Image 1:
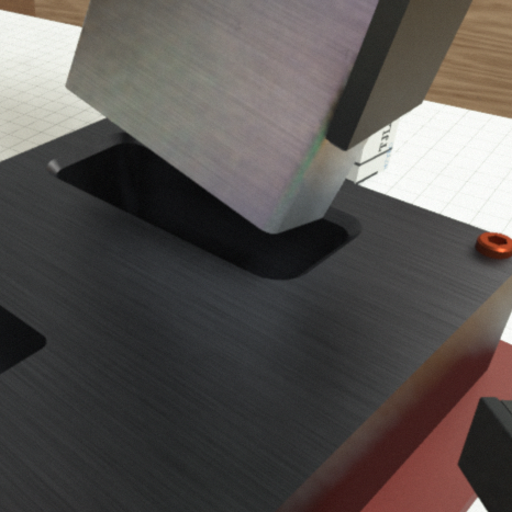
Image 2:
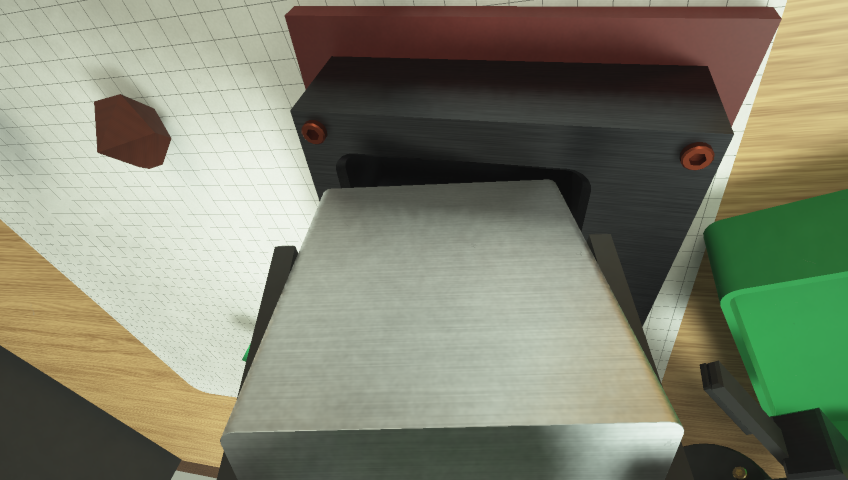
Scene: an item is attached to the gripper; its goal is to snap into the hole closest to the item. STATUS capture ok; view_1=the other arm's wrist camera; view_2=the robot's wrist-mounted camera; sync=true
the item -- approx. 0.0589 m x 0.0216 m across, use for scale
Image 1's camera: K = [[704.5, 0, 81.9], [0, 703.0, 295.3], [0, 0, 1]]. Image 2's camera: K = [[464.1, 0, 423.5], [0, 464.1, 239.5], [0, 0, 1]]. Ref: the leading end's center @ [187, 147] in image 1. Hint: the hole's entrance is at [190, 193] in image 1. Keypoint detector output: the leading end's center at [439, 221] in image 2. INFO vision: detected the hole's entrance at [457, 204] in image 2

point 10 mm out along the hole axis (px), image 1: [193, 149]
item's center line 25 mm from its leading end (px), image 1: [237, 29]
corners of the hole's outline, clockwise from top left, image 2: [339, 158], [585, 176], [569, 249], [357, 226]
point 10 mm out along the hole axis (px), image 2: [450, 230]
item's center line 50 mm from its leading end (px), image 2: [445, 370]
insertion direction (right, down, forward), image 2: [0.22, -0.72, 0.66]
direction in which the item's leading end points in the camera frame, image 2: [0.01, -0.54, 0.84]
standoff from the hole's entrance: 9 mm
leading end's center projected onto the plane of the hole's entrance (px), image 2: [446, 198]
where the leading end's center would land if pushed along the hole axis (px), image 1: [185, 185]

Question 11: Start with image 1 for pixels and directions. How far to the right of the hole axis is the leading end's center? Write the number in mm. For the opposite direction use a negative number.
-1

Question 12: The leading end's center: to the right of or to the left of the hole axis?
left

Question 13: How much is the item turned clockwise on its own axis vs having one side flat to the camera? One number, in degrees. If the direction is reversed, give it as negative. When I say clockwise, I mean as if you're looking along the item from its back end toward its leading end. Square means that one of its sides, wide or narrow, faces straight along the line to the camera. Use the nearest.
+31.1

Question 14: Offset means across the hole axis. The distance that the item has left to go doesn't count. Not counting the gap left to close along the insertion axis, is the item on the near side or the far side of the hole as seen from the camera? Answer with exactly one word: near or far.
far

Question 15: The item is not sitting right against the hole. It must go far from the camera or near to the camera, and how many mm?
Near to the camera, by 3 mm.

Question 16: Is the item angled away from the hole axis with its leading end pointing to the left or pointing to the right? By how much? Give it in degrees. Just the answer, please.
left, 18.8°

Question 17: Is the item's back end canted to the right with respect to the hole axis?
yes
